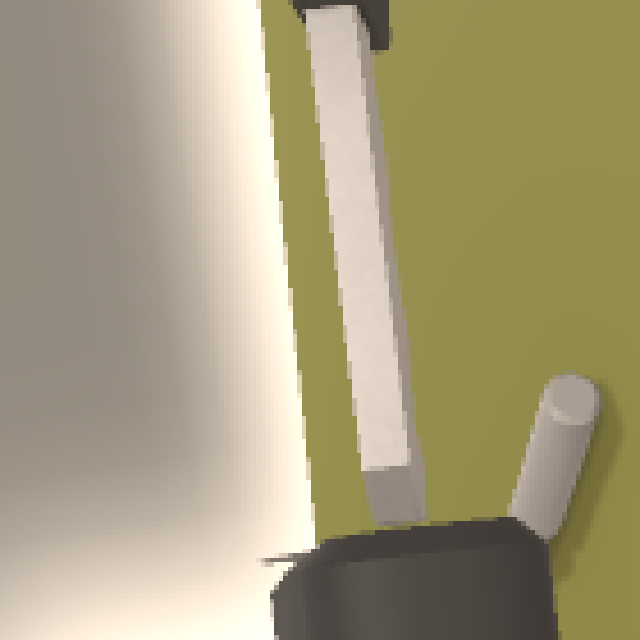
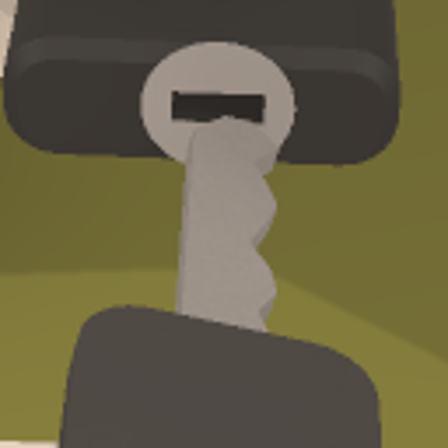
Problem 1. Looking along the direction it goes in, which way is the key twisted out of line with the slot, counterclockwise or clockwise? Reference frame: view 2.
It's twisted 13° clockwise out of line.
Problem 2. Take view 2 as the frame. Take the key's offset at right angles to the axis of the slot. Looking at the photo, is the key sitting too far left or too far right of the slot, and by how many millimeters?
Too far right, 1.6 mm
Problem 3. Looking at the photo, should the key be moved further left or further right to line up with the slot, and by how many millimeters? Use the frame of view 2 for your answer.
Further left, 1.6 mm
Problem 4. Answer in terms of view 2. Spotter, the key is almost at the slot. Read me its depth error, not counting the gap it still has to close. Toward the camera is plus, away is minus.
-1.5 mm
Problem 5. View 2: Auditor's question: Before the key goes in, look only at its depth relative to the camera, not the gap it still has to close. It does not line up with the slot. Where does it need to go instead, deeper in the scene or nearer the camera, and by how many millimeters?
Nearer the camera, 1.5 mm
